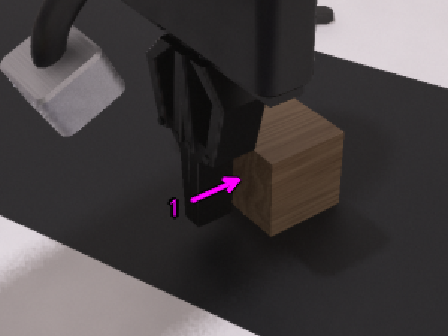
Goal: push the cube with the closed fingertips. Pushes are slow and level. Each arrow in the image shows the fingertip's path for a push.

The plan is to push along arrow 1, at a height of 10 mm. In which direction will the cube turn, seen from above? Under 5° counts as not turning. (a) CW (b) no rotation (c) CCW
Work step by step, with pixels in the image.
The push goes from (193, 200) to (237, 179).
In the image, it goes mostly right.
The center of mass is at (279, 162). Projected to the push's height, it's at (278, 183).
The push's line passes above the center of mass.
Pushing right, above the center of mass, turns it clockwise.
Answer: a
